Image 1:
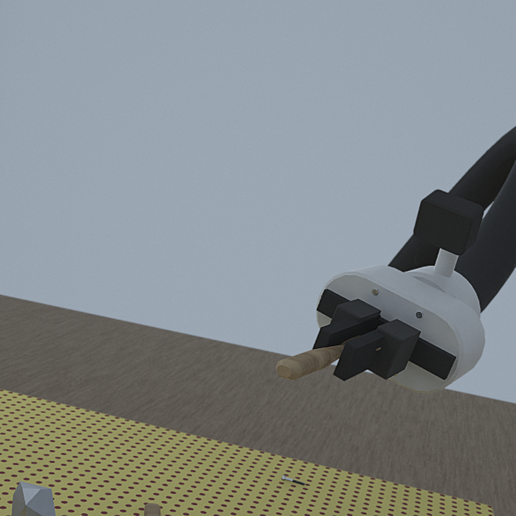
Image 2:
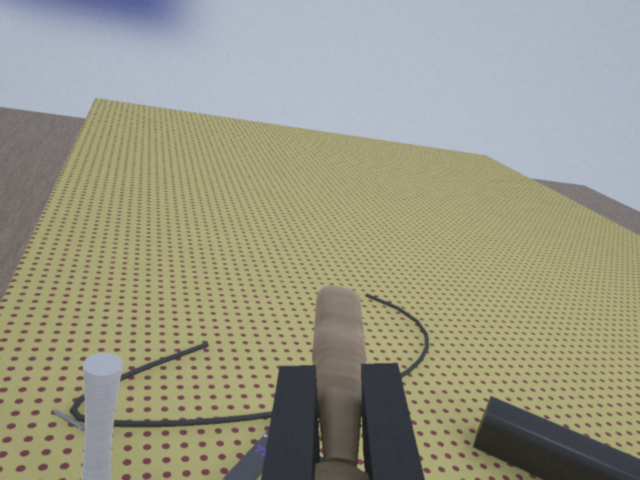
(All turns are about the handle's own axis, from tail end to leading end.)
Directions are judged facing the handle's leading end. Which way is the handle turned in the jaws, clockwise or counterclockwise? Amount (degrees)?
14° counterclockwise
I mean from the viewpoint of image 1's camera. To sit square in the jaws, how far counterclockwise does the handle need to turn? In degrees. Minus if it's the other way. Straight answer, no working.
-14
